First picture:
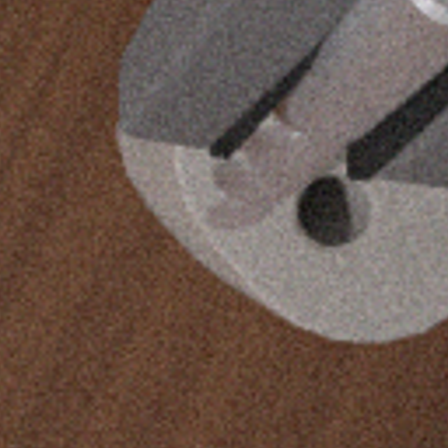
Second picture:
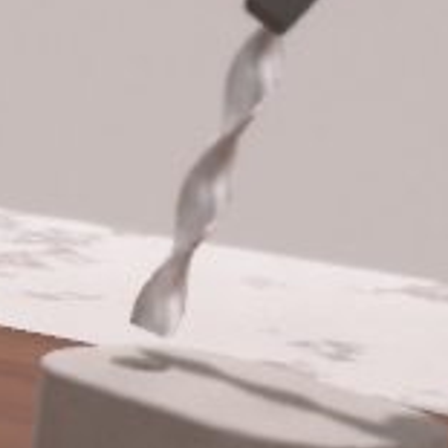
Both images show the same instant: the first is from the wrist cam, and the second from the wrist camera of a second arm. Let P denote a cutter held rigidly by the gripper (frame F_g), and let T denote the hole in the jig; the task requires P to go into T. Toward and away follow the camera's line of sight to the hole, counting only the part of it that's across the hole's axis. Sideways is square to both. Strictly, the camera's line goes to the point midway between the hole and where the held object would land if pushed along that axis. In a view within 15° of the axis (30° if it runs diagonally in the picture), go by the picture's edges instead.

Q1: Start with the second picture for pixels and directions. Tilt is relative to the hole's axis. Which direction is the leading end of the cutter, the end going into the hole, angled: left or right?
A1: left
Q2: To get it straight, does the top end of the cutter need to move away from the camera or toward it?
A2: Toward
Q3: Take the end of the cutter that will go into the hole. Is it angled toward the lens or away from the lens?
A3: Toward the lens
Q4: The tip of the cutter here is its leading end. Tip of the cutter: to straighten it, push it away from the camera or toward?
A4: Away
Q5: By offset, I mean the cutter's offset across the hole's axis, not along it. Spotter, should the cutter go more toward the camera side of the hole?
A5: Yes
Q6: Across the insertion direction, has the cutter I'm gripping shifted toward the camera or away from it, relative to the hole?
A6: It has shifted away from the camera.
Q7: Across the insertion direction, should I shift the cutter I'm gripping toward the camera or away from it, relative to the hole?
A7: I should shift it toward the camera.
